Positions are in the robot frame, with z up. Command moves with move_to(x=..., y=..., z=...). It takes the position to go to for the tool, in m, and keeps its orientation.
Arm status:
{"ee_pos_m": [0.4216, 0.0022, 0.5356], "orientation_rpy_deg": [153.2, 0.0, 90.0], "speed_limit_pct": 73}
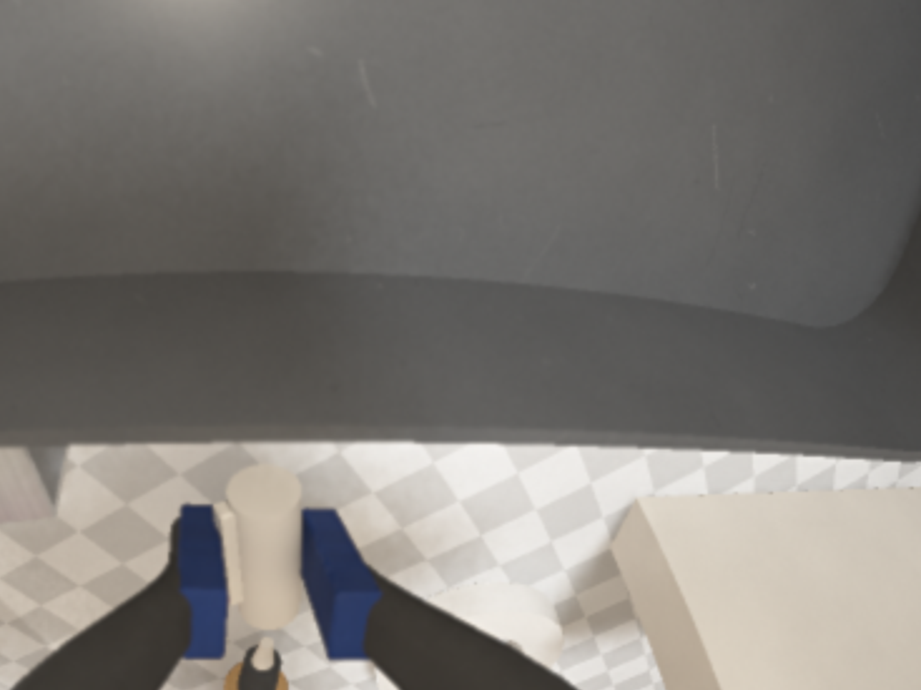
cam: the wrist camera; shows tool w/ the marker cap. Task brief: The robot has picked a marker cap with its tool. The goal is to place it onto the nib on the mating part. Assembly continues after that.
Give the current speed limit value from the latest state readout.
73%
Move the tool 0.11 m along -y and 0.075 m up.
move_to(x=0.4216, y=-0.1078, z=0.6106)
